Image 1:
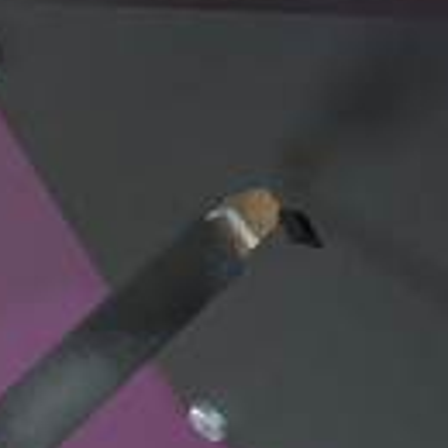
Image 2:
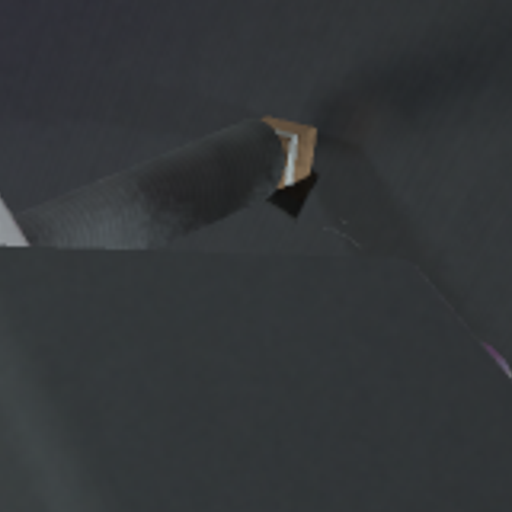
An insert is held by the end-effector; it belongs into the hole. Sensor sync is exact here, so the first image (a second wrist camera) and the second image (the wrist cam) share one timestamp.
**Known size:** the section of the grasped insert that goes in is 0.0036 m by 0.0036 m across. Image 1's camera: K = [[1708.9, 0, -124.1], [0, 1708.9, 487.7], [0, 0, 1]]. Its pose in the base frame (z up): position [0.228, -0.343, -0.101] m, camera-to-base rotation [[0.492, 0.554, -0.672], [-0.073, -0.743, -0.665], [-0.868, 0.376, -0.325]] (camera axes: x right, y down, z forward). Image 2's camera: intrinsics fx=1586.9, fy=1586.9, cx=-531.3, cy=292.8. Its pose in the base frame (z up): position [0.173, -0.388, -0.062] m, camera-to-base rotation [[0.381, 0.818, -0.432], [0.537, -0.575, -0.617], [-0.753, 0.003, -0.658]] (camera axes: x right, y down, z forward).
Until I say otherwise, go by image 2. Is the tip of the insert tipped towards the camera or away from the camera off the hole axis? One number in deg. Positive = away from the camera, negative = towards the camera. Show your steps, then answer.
Tip at (301, 139)
20 mm back along its center line: (120, 218)
If it were straight, that would be at (120, 218)
The difference has a component of 0.0 px away from the camera
At about 12.23 px/mm, that's 0.0 / 12.23 = 0.0 mm
Its back end leans asin(0.0 / 20) = 0° that way
=> 0
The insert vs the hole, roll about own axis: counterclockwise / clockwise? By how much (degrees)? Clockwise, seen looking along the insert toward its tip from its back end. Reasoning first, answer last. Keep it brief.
Across its tip, its midline runs from (300, 152) to (303, 127)
Matched to the hole, that would run from (296, 150) to (307, 128)
So it's rolled about 18° counterclockwise
=> 18° counterclockwise
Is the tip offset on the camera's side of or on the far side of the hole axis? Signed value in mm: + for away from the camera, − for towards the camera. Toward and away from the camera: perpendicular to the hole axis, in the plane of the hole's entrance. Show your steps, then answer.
Image 2: tip at (301, 139), hole at (281, 183)
Image 1: tip at (266, 197), hole at (298, 229)
Let g be the gap along the axis, d the offset away from image 2's camera, and s the offset downward in image 2
s ≈ -2.3 mm
In image 2 it looks -2.5 mm out along the axis: 0.59 g + 0.8 d + 0.01 s = -2.5
In image 1 it looks 0.1 mm out along the axis: 0.91 g + 0.39 d - 0.16 s = 0.1
Solving: g = 1.5 mm, d = -4.2 mm
=> -4.2
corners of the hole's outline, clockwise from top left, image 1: (272, 208), (304, 214), (324, 251), (293, 244)
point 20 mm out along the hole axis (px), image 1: (129, 391)
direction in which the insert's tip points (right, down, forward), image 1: [0.72, -0.67, 0.16]
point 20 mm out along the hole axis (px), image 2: (105, 262)
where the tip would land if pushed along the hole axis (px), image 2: (313, 134)
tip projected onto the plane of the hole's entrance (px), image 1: (278, 186)
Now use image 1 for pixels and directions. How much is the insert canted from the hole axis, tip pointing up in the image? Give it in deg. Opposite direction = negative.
0
